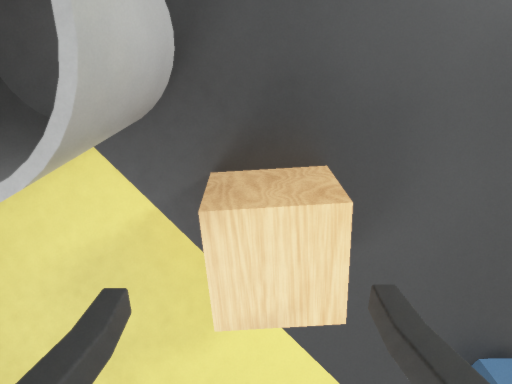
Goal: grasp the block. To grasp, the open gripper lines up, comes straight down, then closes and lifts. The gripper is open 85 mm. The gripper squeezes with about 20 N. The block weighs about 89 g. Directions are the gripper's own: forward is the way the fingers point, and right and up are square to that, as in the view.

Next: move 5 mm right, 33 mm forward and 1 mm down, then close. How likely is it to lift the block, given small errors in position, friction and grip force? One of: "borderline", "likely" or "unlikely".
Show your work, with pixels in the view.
Open fingertips: (165, 251) and (355, 249)
Their height above the table: 29 mm
Way in: clear.
The fingers overlap it by 16 mm from their tips.
Width at the pads: 57 mm
Once gripped, the pads press on it head-on.
Weight: about 89 g
Center of mass: (274, 243), 1 mm horizontally from the middle of where it's gripped
The pads can hold that.
Answer: likely
